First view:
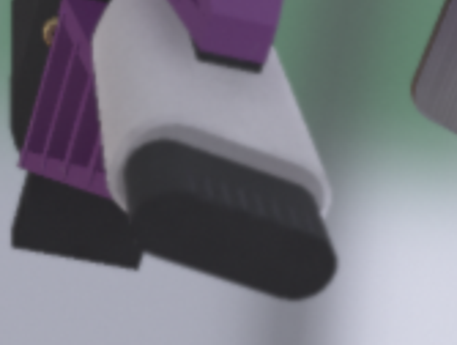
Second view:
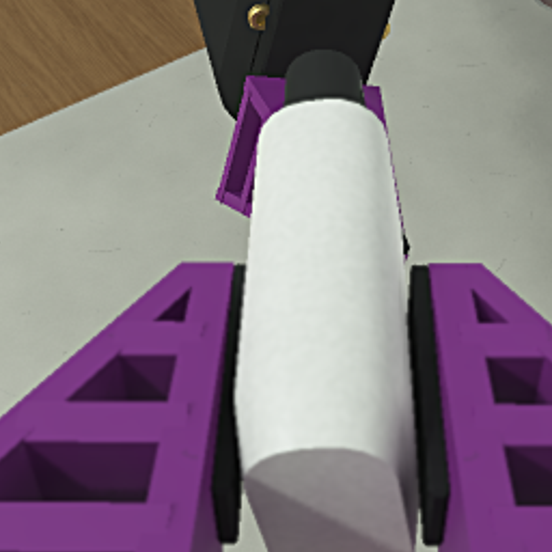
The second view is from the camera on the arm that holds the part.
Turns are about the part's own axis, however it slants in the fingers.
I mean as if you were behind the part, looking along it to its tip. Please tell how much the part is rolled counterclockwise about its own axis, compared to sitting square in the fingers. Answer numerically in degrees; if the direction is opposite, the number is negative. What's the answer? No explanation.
9
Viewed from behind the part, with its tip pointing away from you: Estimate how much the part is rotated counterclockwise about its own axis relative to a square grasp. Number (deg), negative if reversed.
9
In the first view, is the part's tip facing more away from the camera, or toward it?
Toward
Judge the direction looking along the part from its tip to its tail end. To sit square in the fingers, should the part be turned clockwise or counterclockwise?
Counterclockwise
